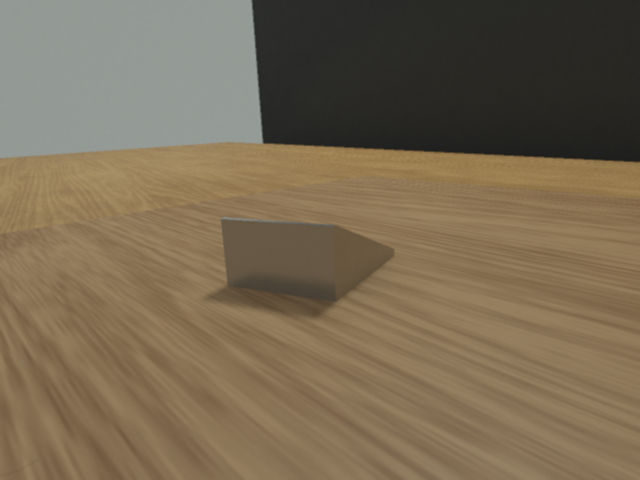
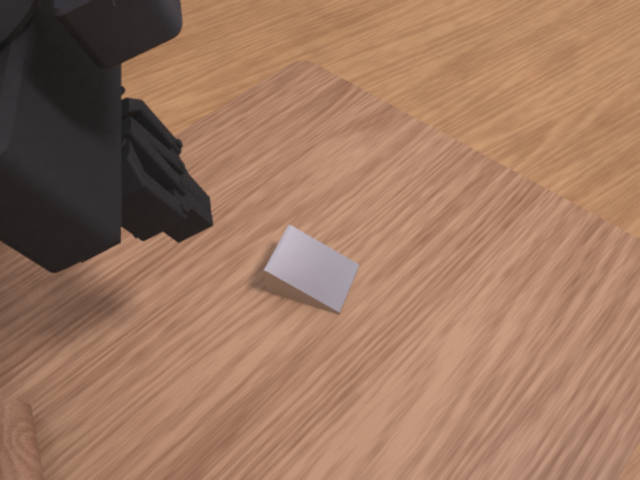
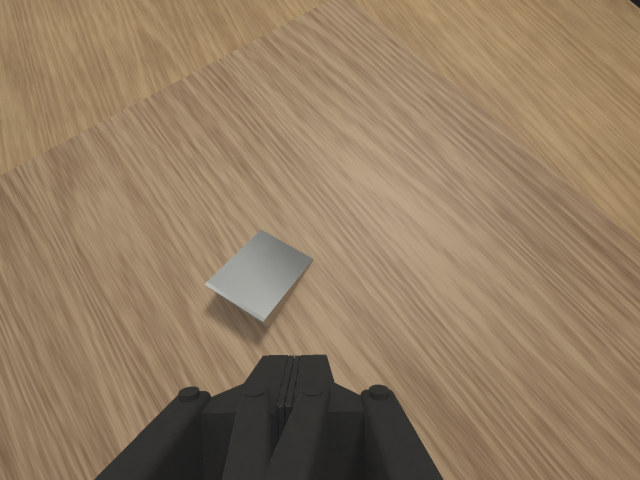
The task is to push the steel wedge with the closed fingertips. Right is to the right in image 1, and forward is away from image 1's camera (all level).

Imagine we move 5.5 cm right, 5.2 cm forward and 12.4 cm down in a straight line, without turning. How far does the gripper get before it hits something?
About 12.0 cm
